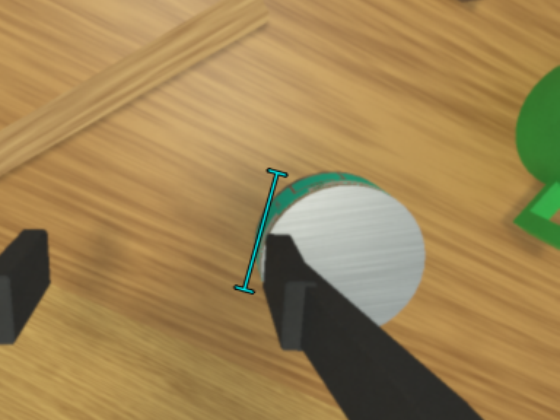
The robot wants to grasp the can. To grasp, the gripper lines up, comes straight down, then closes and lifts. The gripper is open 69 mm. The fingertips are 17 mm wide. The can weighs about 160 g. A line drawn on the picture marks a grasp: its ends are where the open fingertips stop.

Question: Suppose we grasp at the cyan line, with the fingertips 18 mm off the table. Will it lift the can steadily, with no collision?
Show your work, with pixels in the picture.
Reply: Open fingertips: [244, 289] and [277, 172]
Way in: clear.
The fingers overlap it by 17 mm from their tips.
They meet a corner or a slope.
That's too steep for friction to hold.
Answer: No.
